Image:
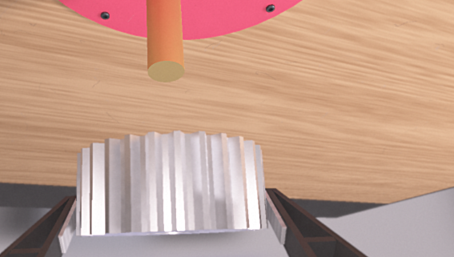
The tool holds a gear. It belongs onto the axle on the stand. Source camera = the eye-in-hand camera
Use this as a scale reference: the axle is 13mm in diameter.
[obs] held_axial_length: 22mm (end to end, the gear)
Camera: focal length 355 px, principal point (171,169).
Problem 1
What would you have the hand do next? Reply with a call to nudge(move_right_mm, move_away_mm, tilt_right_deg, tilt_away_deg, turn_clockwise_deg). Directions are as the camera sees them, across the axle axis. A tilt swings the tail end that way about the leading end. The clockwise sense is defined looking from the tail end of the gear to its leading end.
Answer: nudge(0.0, 7.8, 0, -7, 0)
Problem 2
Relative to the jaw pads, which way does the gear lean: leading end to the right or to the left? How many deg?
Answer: 0.1° right
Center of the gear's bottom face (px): (169,157)
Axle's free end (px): (166,72)
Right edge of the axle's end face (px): (184,71)
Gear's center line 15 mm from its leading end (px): (171,208)
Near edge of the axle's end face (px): (165,60)
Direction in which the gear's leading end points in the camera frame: [-0.04, -0.98, 0.19]
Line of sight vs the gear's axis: 76.9°
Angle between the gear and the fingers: 54.6°
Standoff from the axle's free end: 35.1 mm
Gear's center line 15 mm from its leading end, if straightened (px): (171,207)
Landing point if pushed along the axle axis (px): (165,58)
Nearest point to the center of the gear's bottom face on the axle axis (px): (169,166)
